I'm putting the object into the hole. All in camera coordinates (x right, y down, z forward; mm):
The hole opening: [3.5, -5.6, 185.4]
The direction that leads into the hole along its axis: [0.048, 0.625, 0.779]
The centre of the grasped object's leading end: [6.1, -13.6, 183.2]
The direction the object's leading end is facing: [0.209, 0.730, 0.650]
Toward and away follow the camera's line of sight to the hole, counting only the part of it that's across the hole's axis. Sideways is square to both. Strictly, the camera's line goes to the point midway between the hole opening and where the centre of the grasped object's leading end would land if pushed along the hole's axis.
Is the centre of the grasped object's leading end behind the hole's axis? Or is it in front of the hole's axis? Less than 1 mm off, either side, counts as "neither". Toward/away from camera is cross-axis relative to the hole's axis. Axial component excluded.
Behind
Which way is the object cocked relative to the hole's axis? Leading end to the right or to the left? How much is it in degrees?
9 degrees right
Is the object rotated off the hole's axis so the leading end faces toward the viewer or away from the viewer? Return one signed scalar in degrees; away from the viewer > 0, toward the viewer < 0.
-10
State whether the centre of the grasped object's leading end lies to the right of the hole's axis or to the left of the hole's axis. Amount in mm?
3 mm right
